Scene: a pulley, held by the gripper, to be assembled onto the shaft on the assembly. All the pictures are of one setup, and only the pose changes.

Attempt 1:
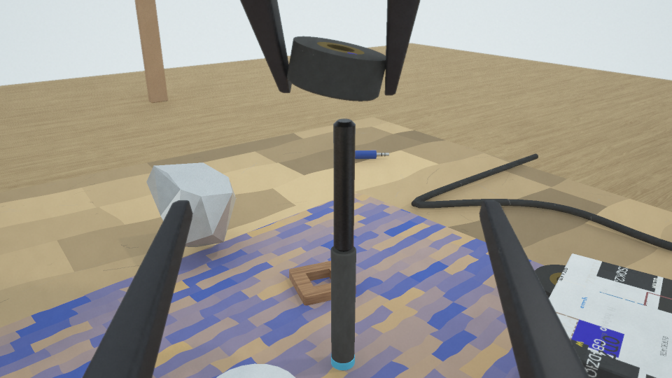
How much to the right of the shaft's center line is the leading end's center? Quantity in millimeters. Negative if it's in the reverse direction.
-5

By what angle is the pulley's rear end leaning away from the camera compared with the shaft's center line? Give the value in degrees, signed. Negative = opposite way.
-1

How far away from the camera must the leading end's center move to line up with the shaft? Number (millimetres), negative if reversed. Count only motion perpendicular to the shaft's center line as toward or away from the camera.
0

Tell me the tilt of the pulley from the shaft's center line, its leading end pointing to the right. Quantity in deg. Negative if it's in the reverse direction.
-11

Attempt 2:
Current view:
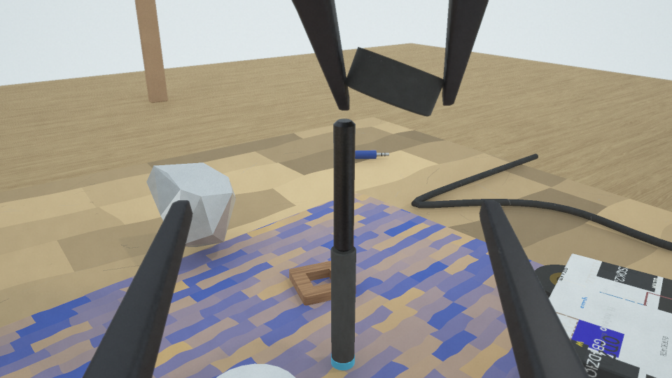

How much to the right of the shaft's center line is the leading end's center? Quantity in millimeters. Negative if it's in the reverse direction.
17

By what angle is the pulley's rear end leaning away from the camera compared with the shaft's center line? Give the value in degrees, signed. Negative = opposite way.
9

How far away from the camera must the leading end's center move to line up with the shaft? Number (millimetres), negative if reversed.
-4

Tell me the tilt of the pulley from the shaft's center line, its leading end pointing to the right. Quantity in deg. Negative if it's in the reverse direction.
-20

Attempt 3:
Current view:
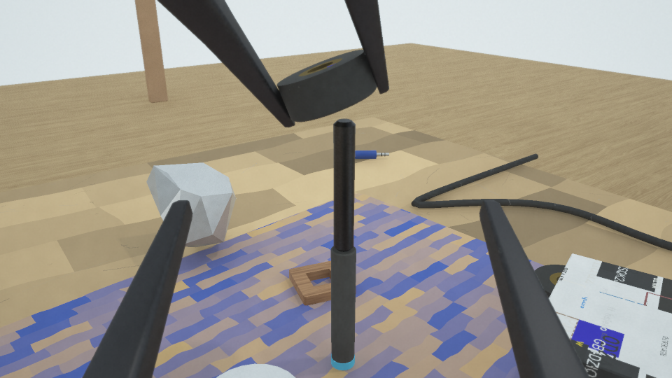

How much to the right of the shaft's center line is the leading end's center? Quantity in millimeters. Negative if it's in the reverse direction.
-4

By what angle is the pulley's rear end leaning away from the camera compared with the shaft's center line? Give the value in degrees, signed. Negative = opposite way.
2

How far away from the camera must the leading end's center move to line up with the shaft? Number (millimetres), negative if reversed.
-2

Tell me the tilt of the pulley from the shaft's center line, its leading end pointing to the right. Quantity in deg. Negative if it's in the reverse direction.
21

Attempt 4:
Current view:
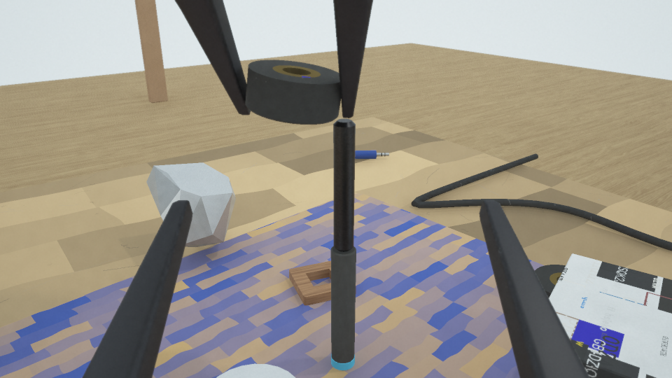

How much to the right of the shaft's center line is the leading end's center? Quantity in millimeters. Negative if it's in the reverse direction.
-21

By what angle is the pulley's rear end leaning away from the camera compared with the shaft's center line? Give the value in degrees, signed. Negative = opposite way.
-2

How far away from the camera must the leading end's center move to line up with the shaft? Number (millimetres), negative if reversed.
2

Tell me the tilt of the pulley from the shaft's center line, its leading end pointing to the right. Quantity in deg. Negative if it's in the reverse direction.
-8

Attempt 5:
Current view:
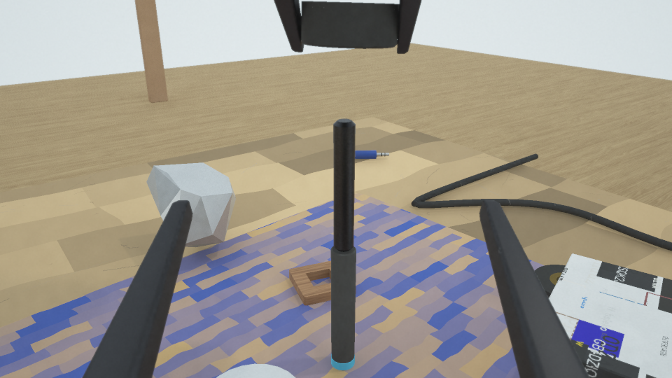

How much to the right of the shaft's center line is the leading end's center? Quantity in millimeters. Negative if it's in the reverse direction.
2

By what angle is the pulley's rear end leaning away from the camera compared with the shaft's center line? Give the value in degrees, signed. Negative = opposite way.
3

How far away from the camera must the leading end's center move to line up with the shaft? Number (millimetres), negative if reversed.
-2

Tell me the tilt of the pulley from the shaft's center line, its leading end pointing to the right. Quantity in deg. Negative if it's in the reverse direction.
-2

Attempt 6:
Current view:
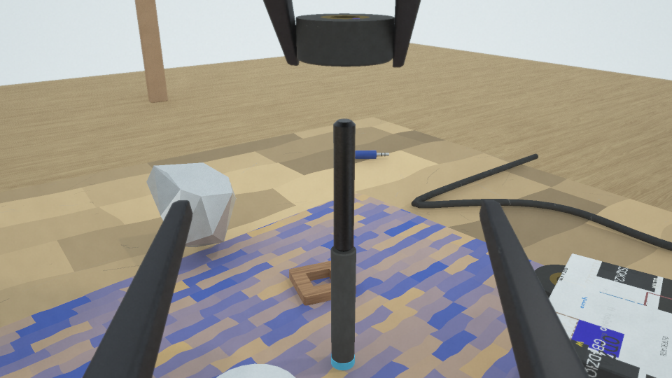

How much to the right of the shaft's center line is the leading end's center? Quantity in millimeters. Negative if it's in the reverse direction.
0

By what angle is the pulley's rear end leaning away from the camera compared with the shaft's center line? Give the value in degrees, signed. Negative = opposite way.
0

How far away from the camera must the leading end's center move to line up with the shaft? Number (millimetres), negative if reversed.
0

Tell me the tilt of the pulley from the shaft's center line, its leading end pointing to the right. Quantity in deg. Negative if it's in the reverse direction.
0

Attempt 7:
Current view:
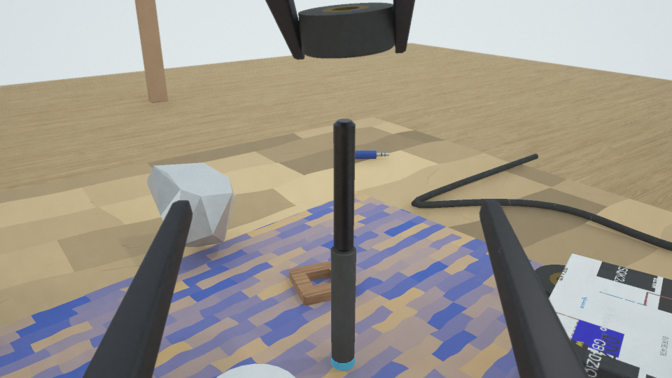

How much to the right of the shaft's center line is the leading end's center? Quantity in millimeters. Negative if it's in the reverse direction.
1

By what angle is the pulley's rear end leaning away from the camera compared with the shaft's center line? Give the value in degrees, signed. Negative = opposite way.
-2

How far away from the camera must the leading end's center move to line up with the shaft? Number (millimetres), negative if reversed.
-8

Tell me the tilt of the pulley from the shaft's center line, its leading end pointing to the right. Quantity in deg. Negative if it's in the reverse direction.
5

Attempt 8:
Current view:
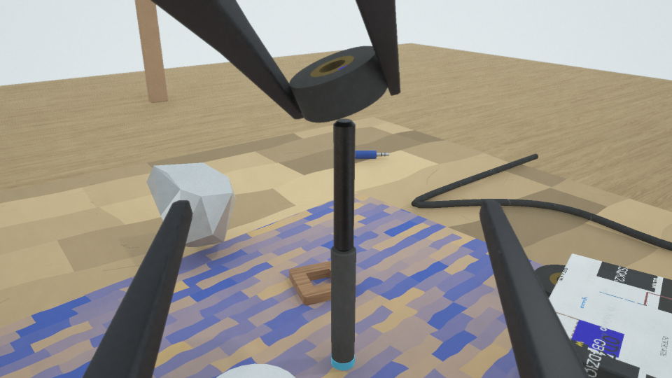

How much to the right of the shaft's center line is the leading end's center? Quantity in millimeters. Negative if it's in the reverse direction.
1

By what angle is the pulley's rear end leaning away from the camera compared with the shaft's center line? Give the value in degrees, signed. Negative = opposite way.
-7

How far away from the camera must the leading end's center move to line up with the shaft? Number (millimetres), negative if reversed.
-5

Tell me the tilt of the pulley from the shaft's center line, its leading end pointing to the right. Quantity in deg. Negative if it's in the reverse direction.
21
